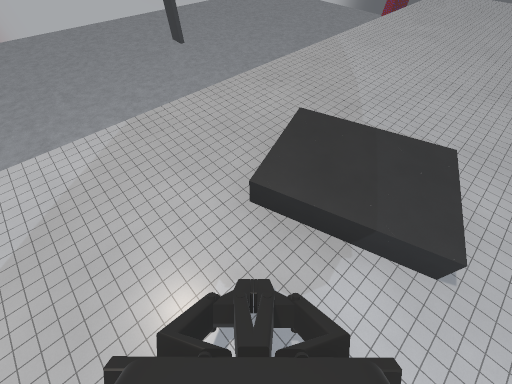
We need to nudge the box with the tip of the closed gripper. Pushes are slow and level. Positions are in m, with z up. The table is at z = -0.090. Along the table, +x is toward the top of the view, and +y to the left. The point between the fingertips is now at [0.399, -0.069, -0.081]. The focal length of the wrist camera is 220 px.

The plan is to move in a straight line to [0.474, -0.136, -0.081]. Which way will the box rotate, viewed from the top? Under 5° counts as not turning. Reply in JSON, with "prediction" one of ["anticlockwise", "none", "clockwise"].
{"prediction": "none"}
